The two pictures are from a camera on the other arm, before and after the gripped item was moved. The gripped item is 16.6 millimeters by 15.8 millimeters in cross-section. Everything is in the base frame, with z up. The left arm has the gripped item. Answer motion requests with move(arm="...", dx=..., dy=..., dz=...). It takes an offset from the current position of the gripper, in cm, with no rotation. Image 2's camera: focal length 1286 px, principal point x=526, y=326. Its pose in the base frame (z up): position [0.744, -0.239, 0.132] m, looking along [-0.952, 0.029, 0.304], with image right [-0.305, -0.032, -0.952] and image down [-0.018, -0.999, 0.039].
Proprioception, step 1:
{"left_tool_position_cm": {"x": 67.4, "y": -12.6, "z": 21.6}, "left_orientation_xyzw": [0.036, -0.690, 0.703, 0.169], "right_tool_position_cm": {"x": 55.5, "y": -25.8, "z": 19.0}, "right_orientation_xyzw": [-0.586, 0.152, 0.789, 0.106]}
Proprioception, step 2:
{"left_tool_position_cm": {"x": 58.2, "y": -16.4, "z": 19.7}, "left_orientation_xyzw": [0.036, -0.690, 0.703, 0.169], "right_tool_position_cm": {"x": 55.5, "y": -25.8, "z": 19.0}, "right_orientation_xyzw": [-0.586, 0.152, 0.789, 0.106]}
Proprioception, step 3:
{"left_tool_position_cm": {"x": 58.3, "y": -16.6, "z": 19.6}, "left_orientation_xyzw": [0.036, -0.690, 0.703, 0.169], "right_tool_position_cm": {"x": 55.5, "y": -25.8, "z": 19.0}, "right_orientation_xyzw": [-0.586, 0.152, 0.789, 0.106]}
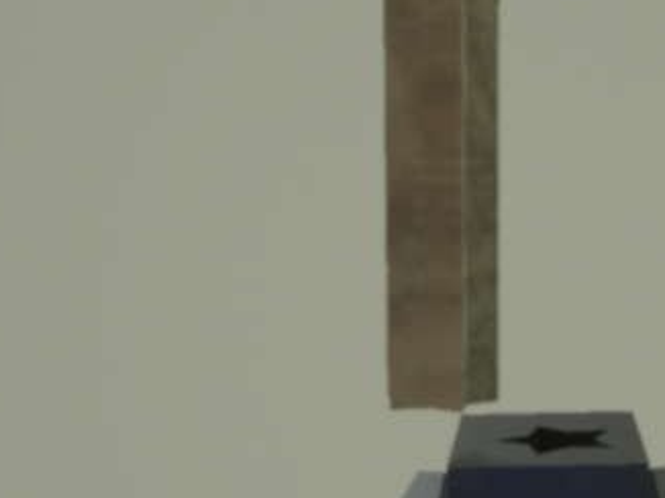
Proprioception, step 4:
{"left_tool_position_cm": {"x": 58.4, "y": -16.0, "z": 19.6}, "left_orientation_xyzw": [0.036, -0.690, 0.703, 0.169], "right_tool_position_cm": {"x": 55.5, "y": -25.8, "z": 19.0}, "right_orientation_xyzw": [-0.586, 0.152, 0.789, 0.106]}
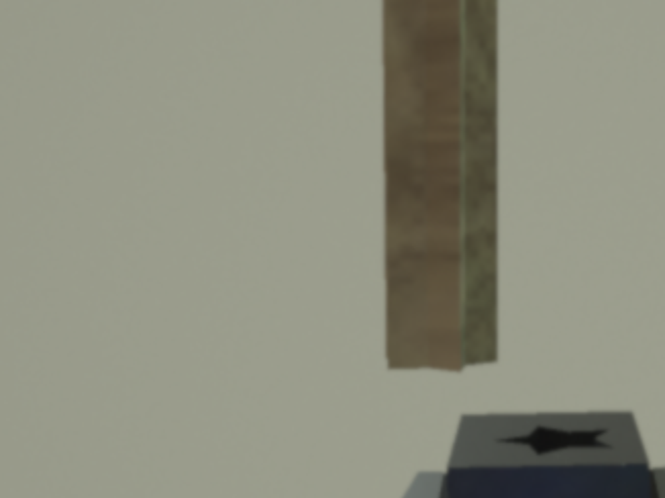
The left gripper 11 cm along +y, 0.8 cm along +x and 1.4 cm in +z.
move(arm="left", dx=0.8, dy=11.0, dz=1.4)
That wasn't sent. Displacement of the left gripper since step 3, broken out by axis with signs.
{"x": 0.1, "y": 0.6, "z": 0.0}
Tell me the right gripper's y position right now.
-25.8
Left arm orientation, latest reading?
[0.036, -0.690, 0.703, 0.169]
